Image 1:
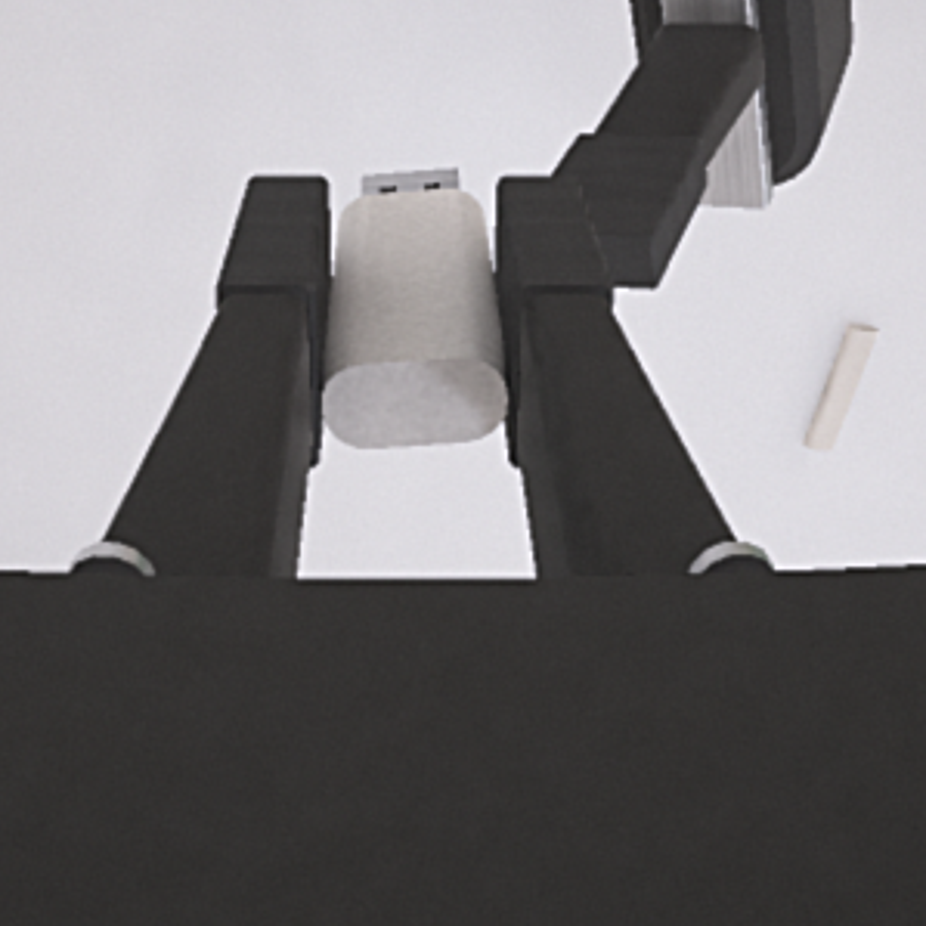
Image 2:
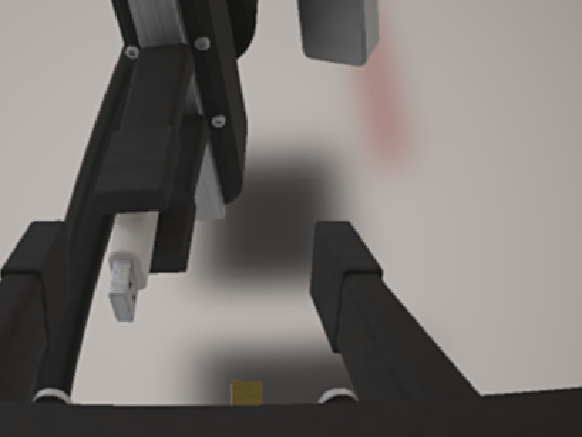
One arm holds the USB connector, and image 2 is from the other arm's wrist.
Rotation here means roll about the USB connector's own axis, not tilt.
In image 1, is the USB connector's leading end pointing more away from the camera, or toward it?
Away

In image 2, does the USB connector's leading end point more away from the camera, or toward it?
Toward

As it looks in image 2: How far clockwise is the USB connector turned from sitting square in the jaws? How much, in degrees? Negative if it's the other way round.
5
